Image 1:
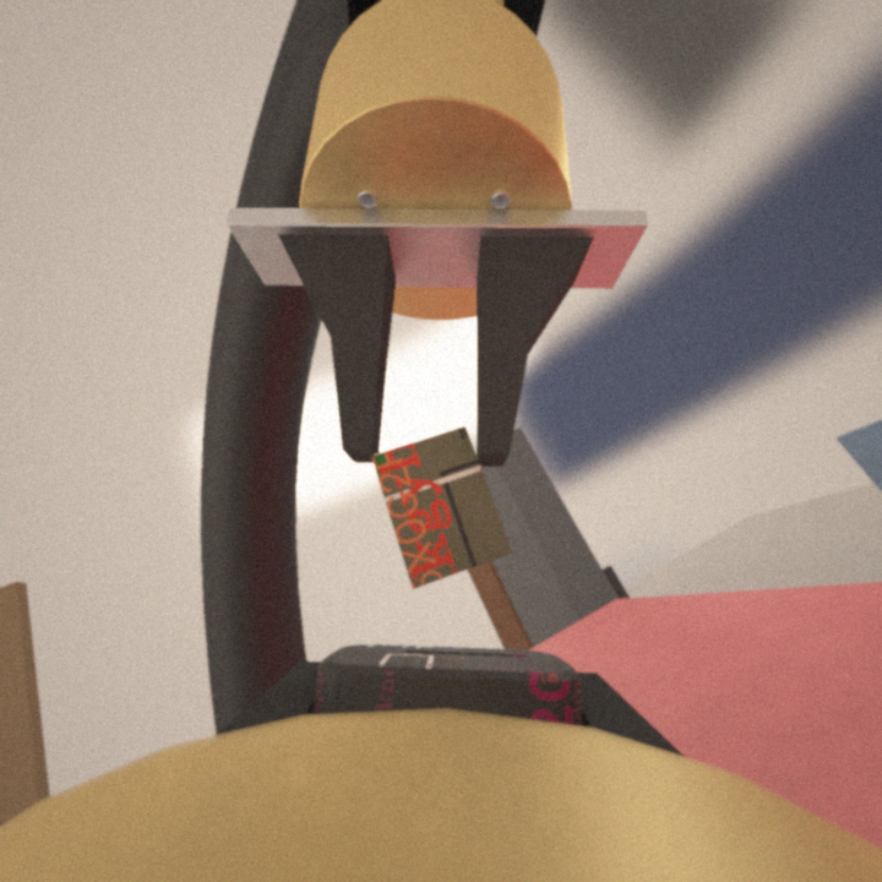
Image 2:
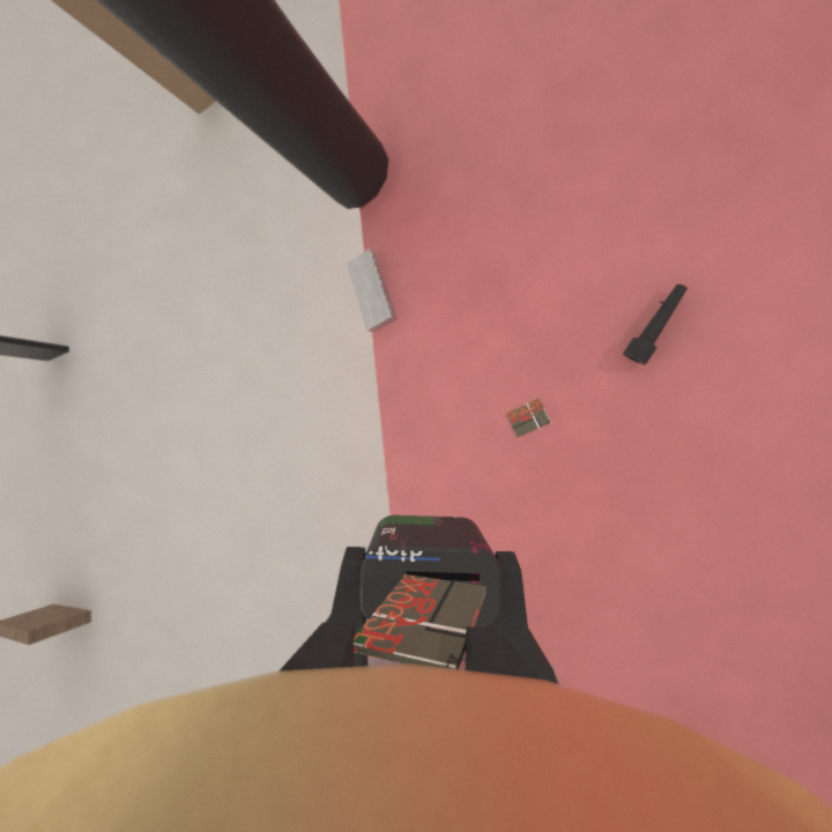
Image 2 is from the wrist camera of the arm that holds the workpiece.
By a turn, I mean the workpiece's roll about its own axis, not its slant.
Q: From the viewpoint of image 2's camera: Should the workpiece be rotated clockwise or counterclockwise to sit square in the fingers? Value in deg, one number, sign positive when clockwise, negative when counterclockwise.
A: 5
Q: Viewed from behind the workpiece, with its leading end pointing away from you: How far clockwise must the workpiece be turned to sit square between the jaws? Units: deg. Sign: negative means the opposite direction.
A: 5
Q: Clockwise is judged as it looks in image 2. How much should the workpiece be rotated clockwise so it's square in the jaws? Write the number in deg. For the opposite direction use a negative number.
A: 5
